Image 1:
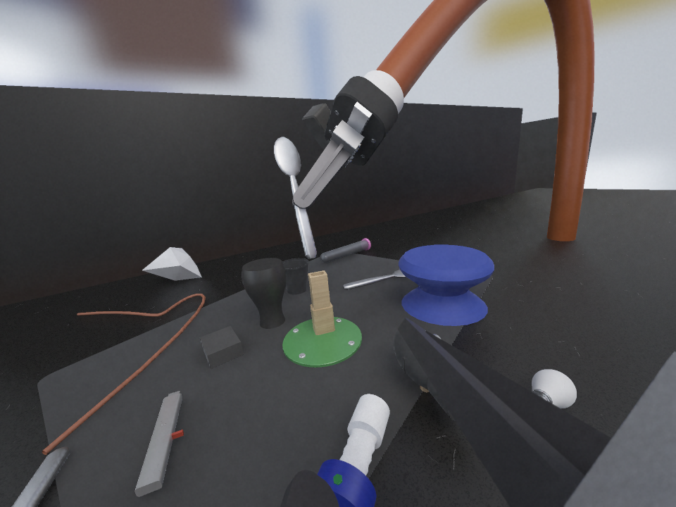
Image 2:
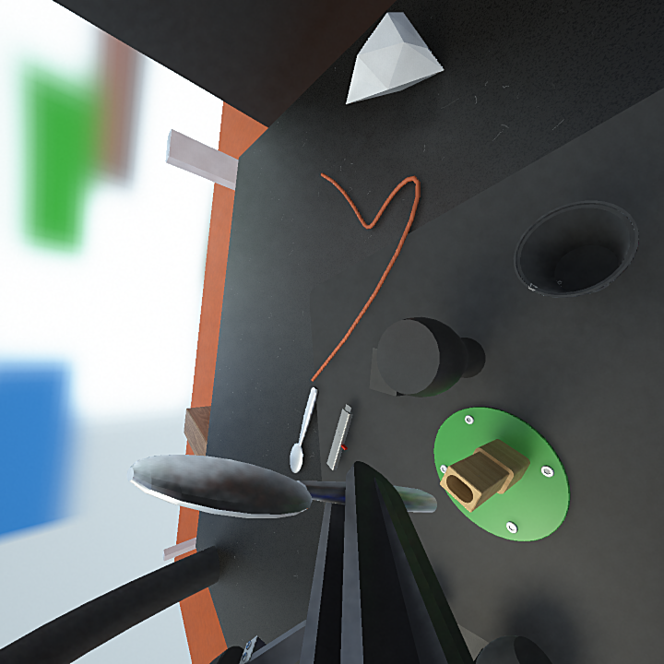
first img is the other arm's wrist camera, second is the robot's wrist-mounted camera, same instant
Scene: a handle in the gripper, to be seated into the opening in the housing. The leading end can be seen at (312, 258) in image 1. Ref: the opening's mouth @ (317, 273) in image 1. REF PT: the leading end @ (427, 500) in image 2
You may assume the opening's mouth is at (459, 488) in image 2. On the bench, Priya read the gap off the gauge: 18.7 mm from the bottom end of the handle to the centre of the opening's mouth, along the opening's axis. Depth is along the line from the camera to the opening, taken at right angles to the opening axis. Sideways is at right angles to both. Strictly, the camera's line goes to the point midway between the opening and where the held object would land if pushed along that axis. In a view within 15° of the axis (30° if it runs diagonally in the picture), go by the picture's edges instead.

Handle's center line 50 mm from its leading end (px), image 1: (300, 208)
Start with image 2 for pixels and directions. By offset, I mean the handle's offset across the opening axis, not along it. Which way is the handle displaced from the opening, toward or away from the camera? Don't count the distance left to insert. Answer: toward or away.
away
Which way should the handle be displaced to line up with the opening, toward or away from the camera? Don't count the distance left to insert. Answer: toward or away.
toward
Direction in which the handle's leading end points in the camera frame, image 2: [0.63, 0.43, 0.64]
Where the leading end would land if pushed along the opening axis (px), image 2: (447, 488)
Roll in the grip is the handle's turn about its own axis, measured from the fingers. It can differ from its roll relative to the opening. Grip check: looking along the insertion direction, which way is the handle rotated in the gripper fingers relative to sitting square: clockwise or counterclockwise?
Counterclockwise
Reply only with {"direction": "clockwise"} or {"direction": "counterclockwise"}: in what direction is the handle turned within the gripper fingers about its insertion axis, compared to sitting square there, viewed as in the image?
{"direction": "counterclockwise"}
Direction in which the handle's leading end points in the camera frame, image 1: [0.24, 0.97, -0.06]
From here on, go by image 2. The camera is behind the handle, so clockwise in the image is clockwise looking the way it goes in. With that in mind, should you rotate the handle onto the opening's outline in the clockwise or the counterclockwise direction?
Rotate it in the clockwise direction.
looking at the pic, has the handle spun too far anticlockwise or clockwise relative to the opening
anticlockwise
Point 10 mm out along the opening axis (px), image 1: (316, 264)
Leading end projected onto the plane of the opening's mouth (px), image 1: (314, 276)
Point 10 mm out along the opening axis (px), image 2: (449, 494)
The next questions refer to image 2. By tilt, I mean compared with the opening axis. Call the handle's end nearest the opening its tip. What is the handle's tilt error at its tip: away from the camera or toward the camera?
The tip is off by 20° away from the camera.
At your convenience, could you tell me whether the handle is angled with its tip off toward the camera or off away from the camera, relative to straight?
Away
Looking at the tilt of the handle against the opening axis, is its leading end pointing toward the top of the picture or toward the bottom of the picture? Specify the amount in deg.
Down, 11°
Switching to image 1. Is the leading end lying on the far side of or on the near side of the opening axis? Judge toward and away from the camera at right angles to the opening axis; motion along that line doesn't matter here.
Near side
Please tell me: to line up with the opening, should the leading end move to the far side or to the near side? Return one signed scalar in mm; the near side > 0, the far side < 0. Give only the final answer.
-5.2
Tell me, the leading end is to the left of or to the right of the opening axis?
Left
